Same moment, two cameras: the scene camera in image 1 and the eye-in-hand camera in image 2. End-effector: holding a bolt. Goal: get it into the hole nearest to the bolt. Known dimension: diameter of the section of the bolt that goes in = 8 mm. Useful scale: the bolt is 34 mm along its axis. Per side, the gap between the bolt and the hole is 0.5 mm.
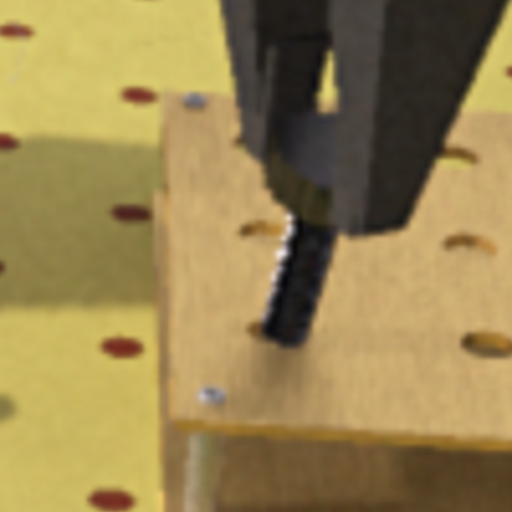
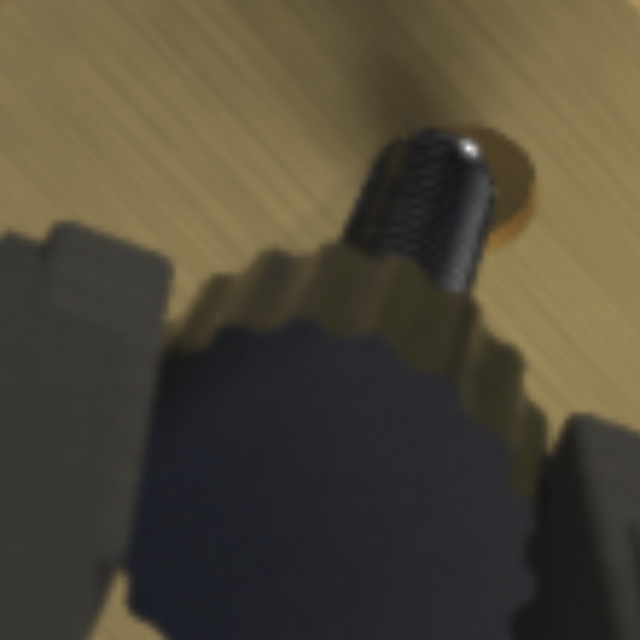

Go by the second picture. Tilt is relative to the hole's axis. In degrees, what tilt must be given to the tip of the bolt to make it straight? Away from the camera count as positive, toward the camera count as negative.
-5°
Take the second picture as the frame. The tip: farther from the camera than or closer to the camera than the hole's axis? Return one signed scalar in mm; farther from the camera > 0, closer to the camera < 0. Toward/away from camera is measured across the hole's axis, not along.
-1.0
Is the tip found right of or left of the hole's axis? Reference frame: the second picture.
left
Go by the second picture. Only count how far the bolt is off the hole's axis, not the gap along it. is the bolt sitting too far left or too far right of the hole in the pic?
too far left
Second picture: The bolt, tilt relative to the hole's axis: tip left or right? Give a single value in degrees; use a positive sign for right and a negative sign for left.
+11
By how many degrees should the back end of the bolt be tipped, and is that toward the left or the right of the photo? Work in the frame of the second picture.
11°, toward the right.
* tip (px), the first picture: [283, 333]
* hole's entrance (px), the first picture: [275, 332]
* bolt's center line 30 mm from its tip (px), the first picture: [329, 174]
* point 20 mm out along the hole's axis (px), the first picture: [288, 213]
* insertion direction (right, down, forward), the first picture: [-0.07, 0.82, 0.57]
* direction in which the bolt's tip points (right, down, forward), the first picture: [-0.19, 0.69, 0.70]
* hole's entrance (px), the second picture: [467, 191]
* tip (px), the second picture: [434, 187]
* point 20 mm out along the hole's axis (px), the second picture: [495, 386]
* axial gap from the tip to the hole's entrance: 0.9 mm
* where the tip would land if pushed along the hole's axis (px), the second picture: [433, 179]
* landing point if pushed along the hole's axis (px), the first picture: [283, 338]
